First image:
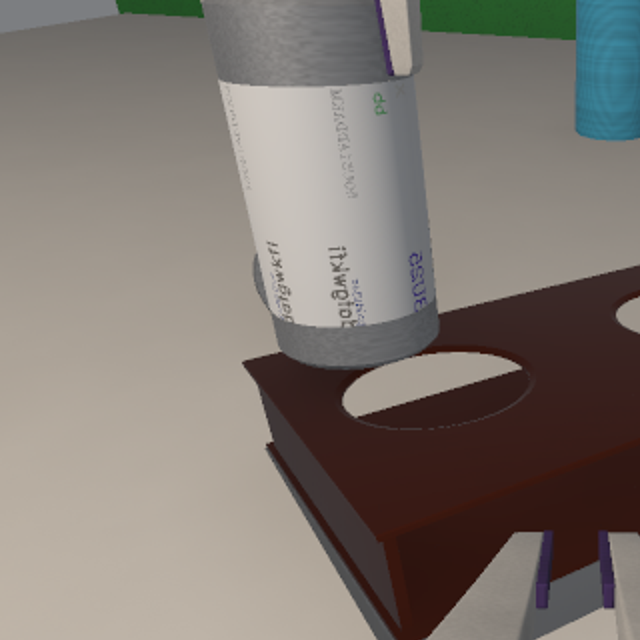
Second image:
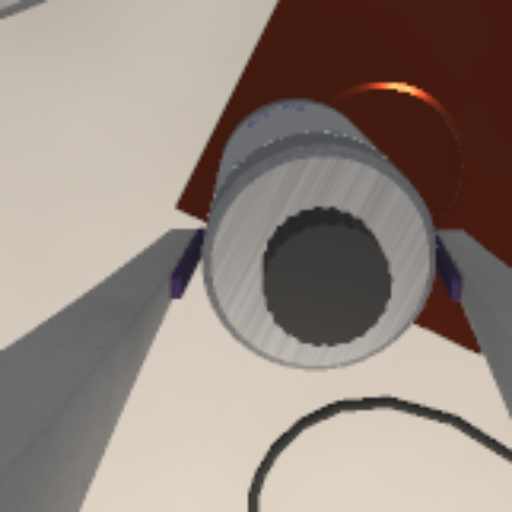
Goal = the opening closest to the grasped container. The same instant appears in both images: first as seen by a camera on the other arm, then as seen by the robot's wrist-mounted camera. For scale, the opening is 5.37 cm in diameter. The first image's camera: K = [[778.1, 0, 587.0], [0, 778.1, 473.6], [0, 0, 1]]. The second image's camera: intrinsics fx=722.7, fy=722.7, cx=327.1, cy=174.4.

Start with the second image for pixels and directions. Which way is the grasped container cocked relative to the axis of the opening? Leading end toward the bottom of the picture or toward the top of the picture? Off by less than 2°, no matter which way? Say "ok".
ok
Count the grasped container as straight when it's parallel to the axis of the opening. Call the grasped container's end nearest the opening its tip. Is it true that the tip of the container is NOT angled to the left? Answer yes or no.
no
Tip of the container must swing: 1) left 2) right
2
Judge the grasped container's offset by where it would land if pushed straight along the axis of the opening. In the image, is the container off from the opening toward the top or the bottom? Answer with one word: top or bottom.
top
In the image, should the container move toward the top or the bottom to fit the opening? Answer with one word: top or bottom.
bottom
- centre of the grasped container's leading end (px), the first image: (361, 338)
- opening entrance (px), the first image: (436, 382)
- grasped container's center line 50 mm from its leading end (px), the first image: (332, 162)
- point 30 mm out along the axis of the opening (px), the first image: (421, 280)
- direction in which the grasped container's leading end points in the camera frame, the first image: [-0.01, 0.84, 0.54]
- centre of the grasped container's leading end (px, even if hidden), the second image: (295, 172)
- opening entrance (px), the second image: (381, 170)
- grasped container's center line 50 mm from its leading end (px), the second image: (307, 213)
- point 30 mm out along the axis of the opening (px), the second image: (394, 191)
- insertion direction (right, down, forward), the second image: [-0.05, -0.20, 0.98]
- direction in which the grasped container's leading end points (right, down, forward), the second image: [-0.10, -0.21, 0.97]
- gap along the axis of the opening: 9 mm
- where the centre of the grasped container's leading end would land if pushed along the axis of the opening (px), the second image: (295, 167)
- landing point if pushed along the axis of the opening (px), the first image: (366, 365)
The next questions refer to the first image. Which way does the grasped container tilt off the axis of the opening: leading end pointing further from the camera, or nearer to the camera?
further
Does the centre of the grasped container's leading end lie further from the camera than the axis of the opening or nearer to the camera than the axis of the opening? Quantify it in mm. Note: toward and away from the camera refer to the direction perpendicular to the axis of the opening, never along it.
further, 21 mm
